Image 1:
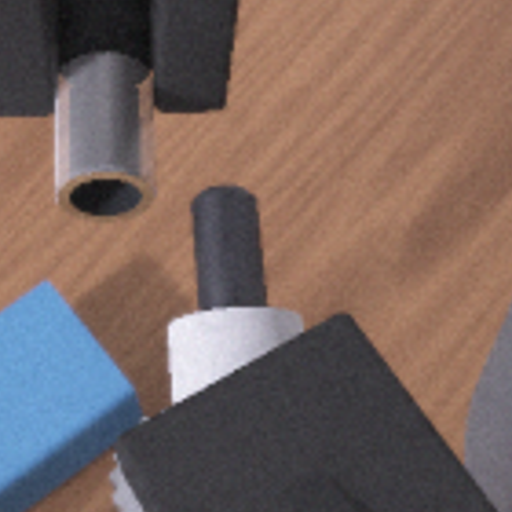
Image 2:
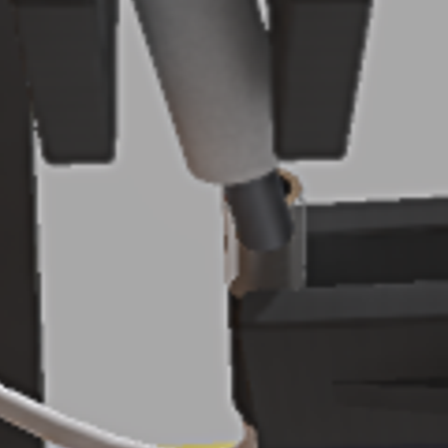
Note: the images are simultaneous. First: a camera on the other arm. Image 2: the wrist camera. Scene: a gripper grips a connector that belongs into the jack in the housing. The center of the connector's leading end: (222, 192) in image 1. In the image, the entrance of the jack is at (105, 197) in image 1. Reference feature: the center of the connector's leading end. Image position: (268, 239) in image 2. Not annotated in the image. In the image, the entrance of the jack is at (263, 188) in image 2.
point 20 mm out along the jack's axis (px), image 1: (108, 427)
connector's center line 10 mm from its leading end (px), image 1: (233, 312)
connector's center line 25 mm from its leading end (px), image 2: (202, 22)
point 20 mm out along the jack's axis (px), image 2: (257, 17)
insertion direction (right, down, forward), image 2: [0.04, 0.84, 0.54]
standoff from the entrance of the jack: 0.6 mm
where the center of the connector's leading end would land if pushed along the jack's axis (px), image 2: (269, 244)
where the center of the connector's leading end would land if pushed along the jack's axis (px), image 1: (222, 187)
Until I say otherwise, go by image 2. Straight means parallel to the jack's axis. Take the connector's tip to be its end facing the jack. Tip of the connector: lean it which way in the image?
Left
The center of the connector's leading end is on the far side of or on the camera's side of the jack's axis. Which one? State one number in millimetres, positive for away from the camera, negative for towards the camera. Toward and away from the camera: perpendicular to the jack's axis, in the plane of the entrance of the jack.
-9.7
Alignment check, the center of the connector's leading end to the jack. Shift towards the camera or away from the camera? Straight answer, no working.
away
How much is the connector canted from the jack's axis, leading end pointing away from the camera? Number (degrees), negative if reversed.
1
